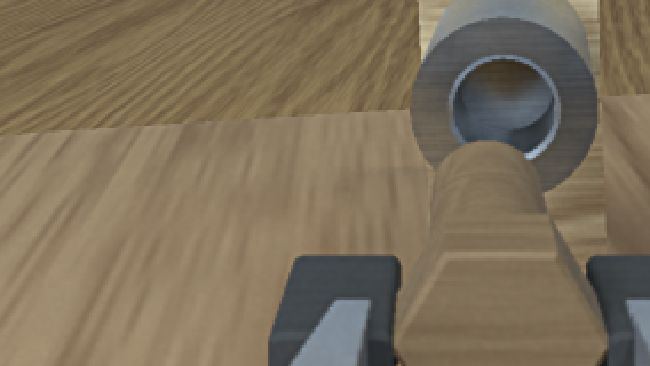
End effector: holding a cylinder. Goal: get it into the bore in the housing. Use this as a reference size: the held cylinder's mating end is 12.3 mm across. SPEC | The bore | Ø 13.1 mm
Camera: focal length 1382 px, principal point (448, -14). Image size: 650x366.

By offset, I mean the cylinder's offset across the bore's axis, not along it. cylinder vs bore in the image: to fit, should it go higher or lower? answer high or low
high

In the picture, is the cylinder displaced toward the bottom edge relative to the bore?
Yes

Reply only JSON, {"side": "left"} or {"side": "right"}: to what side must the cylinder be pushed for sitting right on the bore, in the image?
{"side": "right"}

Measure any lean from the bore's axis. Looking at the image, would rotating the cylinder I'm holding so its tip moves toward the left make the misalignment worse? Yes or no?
Yes
